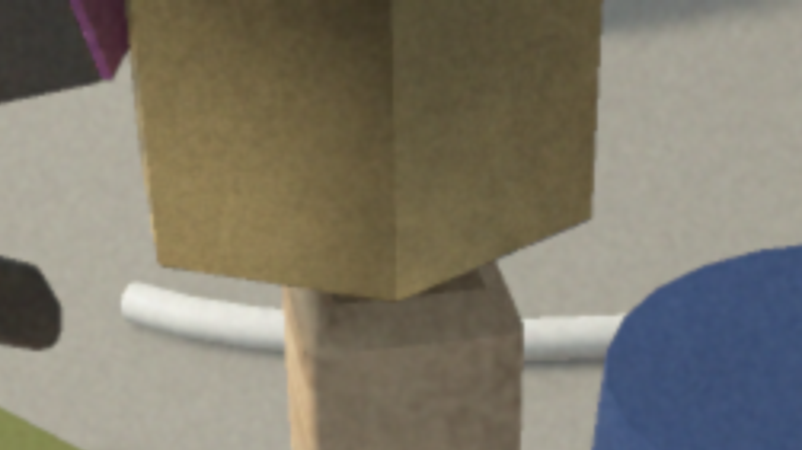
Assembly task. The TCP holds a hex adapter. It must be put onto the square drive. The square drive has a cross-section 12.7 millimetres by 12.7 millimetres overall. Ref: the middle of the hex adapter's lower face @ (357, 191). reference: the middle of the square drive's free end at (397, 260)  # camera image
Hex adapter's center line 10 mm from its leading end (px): (352, 15)
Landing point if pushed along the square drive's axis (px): (359, 261)
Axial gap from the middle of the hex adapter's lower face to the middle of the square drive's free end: 4.3 mm
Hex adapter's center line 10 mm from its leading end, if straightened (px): (351, 15)
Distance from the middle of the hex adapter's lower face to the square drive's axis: 2.2 mm
